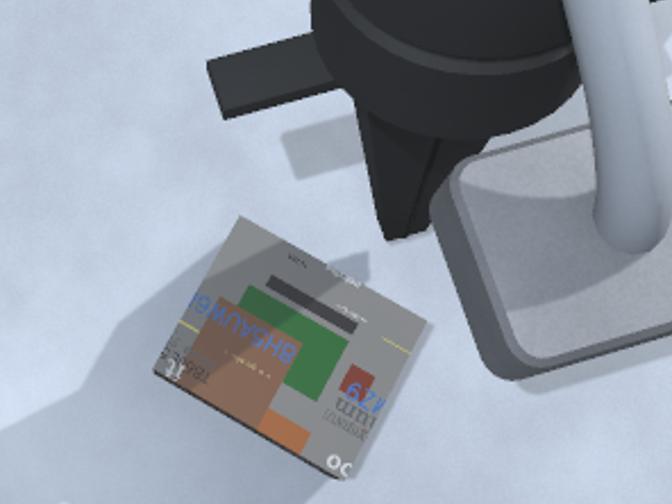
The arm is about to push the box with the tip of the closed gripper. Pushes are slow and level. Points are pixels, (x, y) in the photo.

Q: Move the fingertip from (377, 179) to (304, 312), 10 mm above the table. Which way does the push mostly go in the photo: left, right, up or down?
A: down

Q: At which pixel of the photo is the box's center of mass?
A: (286, 348)

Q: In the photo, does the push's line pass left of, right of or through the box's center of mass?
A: Through it

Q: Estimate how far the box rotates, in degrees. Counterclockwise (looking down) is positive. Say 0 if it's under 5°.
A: 0
